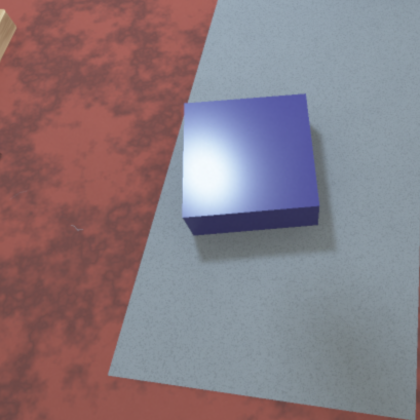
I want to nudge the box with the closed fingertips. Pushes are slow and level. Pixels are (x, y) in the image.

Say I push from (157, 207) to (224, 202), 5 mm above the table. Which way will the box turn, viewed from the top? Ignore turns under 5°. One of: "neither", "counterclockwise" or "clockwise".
counterclockwise
